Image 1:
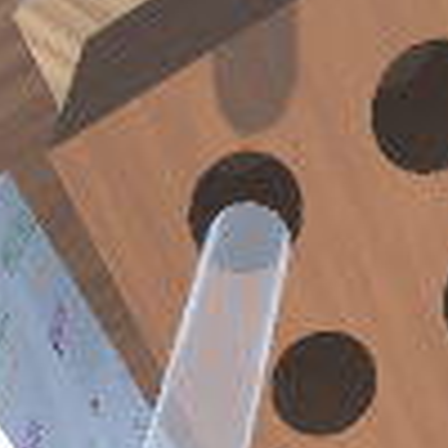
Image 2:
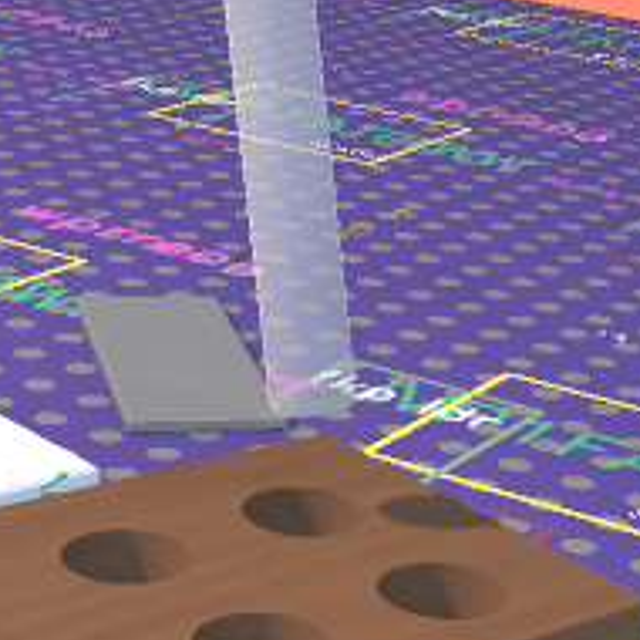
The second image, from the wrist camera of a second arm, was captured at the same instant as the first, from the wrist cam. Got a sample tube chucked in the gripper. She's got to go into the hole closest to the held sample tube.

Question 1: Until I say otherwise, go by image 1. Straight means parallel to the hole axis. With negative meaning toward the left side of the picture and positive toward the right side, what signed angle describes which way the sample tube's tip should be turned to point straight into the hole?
-8°
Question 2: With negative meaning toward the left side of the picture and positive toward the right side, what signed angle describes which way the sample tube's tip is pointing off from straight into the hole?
+8°
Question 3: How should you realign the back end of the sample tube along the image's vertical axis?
Tilt it up
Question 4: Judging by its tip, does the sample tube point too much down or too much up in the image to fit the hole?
up
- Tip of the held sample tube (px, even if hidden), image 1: [249, 241]
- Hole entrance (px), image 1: [245, 213]
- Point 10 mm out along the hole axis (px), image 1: [248, 239]
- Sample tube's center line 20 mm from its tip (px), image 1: [225, 334]
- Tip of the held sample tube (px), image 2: [313, 406]
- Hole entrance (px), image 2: [303, 511]
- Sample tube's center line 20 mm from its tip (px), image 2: [292, 208]
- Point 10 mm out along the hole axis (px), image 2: [310, 419]
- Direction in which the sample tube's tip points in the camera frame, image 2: [0.09, 0.97, 0.24]
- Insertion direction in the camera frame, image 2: [-0.08, 0.94, 0.33]
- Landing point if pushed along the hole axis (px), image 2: [305, 511]
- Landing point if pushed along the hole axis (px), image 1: [245, 211]
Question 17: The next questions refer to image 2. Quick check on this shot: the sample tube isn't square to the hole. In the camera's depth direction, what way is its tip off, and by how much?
Toward the camera, 6°
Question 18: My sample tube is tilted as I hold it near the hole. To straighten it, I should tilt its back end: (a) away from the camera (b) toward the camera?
b
